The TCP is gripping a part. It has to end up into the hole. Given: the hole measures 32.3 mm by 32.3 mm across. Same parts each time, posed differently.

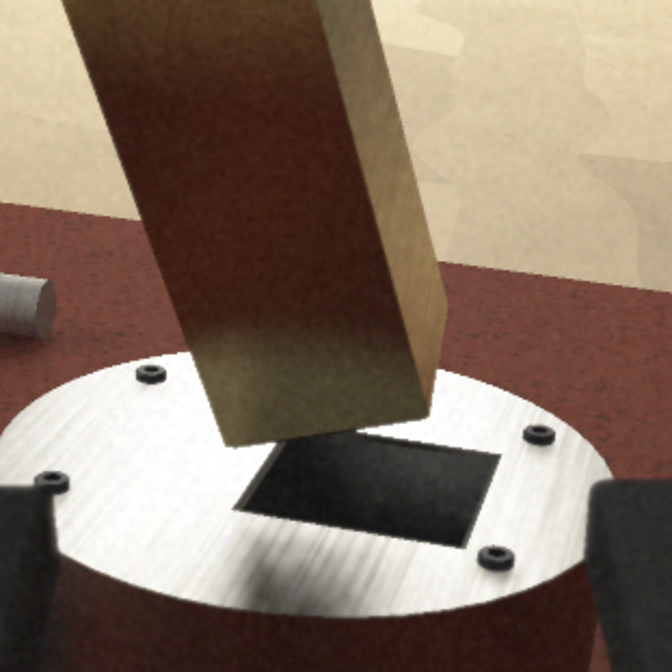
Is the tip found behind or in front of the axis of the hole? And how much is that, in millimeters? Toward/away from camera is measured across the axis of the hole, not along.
3.0 mm behind
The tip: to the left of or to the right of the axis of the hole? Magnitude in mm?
5.8 mm left
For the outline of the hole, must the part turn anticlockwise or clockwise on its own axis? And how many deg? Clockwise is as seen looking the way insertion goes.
4.8 degrees clockwise
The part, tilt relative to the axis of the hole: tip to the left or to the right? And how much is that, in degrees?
18.5 degrees right
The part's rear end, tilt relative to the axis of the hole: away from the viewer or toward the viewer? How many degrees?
9.6 degrees toward
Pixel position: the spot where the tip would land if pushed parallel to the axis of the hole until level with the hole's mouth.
(334, 469)

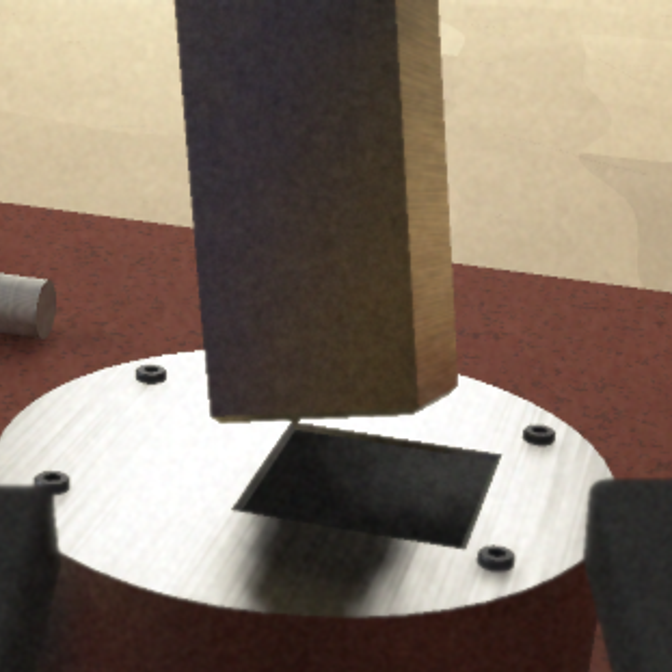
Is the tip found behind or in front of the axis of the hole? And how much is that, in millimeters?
0.7 mm behind
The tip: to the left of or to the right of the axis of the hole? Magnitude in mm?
5.8 mm left
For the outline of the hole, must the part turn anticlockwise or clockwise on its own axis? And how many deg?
0.8 degrees anticlockwise
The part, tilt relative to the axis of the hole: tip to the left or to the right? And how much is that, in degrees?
8.4 degrees right
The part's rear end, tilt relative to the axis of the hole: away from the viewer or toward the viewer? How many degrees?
17.3 degrees away
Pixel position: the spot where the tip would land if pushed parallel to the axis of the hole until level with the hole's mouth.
(334, 475)

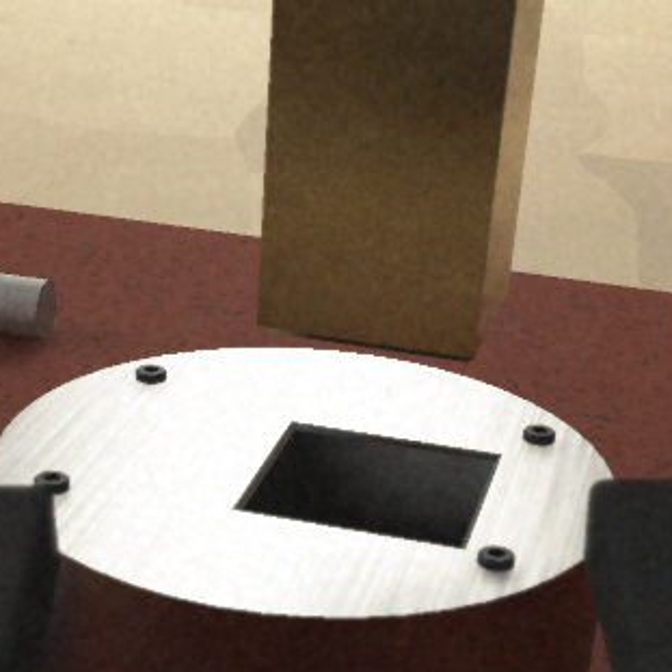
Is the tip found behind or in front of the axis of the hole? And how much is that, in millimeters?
0.0 mm
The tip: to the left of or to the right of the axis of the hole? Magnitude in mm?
0.0 mm
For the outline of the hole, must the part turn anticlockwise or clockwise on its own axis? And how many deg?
0.0 degrees
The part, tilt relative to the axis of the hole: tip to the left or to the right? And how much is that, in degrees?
0.0 degrees
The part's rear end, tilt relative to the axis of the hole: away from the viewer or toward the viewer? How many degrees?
0.0 degrees
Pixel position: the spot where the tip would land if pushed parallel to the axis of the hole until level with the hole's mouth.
(372, 480)

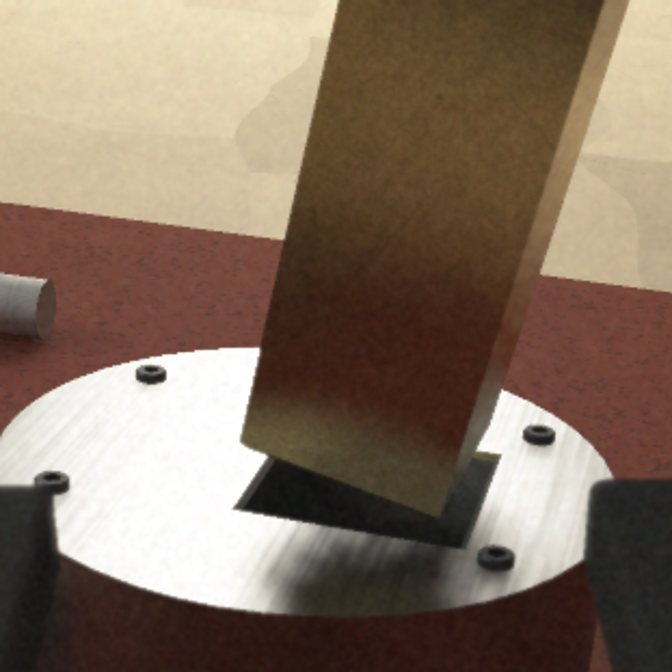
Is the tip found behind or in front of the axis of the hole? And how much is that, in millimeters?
2.7 mm in front
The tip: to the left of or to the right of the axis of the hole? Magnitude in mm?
1.3 mm left
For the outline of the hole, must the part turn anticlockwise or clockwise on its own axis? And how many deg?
3.8 degrees anticlockwise
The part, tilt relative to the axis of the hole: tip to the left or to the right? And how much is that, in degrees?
9.4 degrees left
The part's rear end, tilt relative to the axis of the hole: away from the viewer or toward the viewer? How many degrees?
6.5 degrees toward
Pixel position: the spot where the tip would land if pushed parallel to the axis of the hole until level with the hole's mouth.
(363, 487)

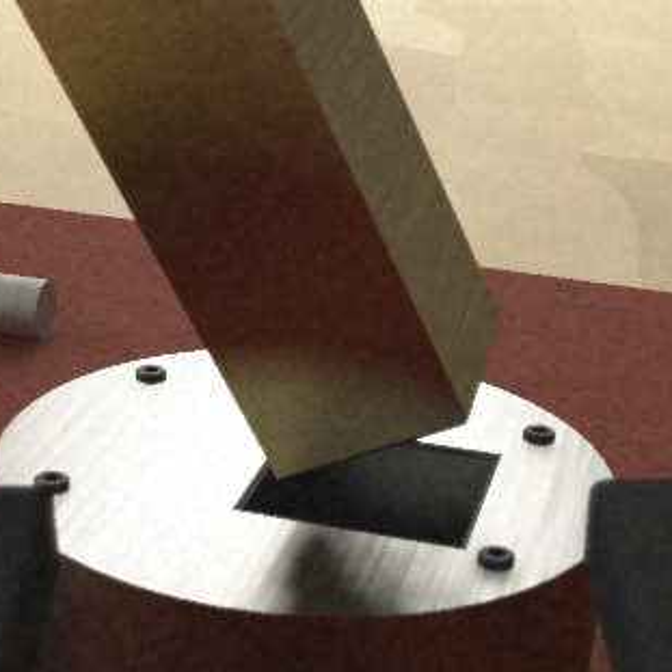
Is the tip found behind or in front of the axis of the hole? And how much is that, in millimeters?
0.1 mm in front
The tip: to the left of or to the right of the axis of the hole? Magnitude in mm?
2.3 mm right
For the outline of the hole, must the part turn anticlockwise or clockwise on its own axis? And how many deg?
1.0 degrees anticlockwise
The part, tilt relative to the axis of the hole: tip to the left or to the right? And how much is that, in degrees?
29.2 degrees right
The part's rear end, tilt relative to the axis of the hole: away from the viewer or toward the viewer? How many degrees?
3.4 degrees toward
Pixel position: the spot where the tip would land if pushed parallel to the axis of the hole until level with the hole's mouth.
(387, 482)

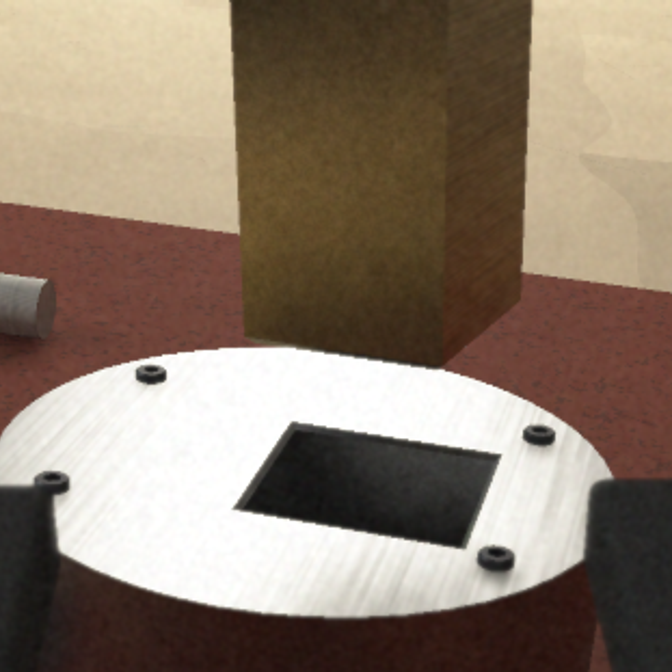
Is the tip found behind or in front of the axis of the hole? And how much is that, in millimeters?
2.9 mm behind
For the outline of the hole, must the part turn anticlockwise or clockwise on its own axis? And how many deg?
12.2 degrees anticlockwise
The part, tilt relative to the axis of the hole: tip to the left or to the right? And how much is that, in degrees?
4.9 degrees right
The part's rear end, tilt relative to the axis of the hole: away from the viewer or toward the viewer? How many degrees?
1.0 degrees away
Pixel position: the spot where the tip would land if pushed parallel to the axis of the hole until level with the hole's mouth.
(372, 472)

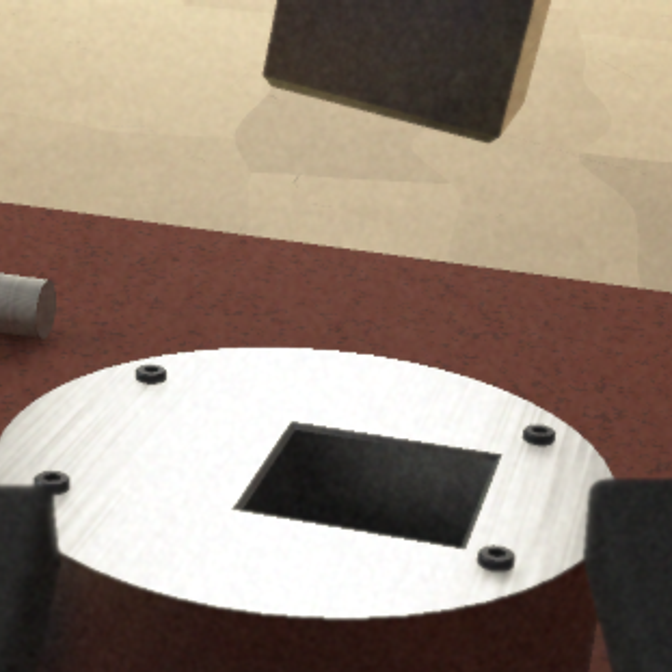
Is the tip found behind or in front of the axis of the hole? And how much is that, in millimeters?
5.8 mm in front
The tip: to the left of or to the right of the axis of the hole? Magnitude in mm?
1.1 mm left
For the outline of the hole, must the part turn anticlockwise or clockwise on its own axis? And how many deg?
1.4 degrees clockwise
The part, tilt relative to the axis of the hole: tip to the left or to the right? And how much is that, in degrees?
8.2 degrees left
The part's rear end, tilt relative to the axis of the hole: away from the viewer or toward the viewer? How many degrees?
3.5 degrees away
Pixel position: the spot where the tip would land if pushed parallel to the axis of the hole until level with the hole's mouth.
(364, 497)

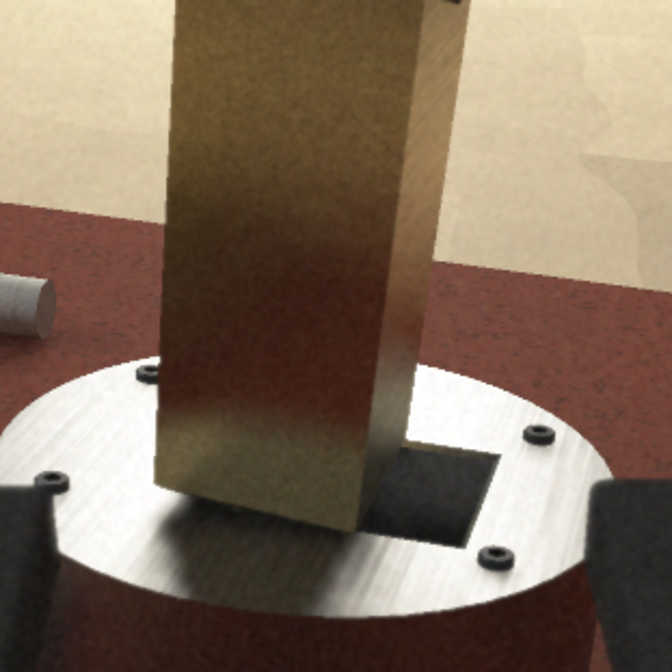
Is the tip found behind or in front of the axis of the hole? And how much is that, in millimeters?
1.7 mm in front
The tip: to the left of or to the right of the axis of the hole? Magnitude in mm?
13.4 mm left
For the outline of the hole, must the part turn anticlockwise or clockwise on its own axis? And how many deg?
2.1 degrees anticlockwise
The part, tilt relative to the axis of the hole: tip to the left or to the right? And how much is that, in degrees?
2.1 degrees left
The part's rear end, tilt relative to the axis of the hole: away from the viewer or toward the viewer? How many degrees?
5.7 degrees toward
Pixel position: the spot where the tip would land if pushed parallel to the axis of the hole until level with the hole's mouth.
(283, 479)
